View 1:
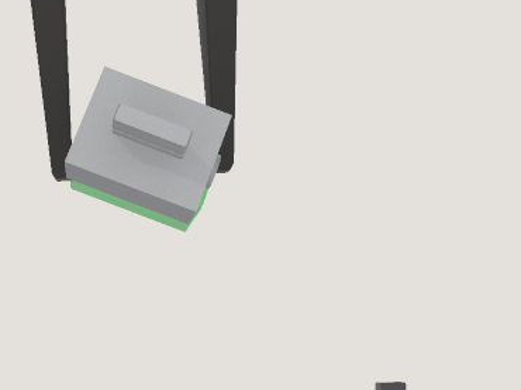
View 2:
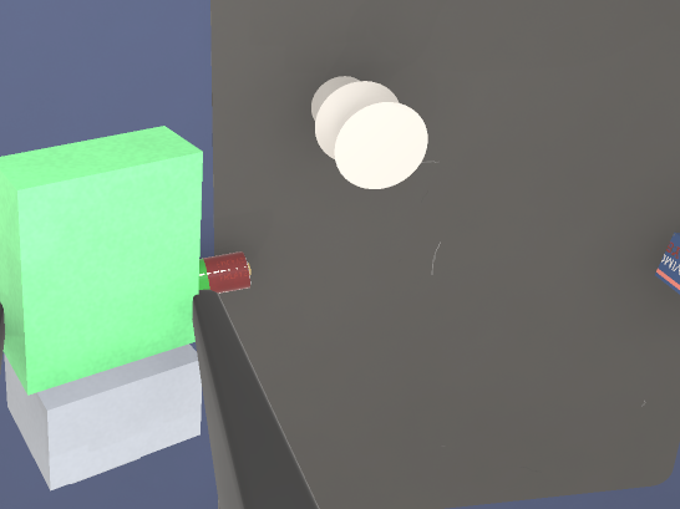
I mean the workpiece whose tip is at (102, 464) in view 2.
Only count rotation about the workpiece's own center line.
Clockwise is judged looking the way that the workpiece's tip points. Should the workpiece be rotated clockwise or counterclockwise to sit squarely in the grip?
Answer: clockwise
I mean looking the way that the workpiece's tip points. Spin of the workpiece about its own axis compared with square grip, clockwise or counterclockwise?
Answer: counterclockwise
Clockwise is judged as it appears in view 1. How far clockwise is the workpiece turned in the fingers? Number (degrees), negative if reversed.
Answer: 24
